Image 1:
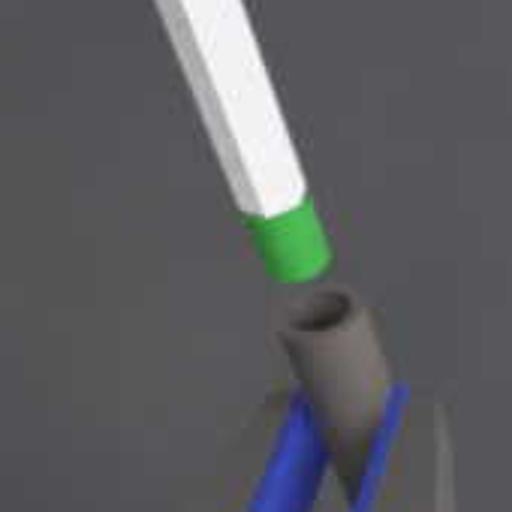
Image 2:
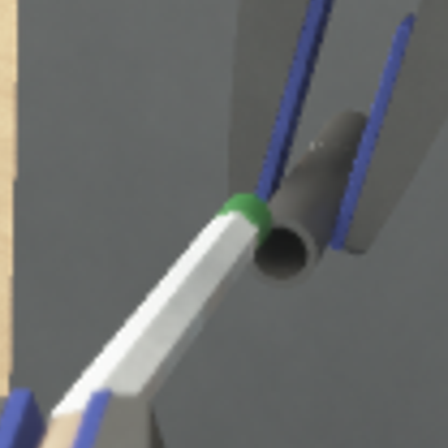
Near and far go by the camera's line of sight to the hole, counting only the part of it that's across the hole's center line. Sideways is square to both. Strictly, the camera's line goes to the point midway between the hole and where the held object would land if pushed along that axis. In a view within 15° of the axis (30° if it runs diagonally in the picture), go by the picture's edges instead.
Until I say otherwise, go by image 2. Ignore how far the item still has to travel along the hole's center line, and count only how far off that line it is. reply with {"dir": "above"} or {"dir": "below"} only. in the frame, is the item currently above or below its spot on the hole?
{"dir": "above"}
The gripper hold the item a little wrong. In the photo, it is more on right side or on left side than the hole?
Left side
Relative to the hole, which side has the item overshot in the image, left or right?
Left
